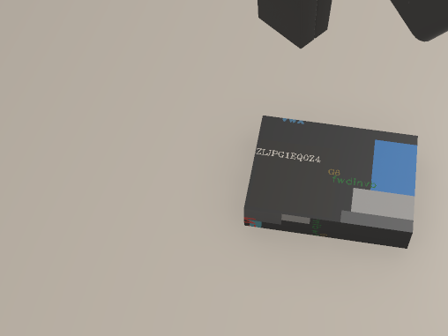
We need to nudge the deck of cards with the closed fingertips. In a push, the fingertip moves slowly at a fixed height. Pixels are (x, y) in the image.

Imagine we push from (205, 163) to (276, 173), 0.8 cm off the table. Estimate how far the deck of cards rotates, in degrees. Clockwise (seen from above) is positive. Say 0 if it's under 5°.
0
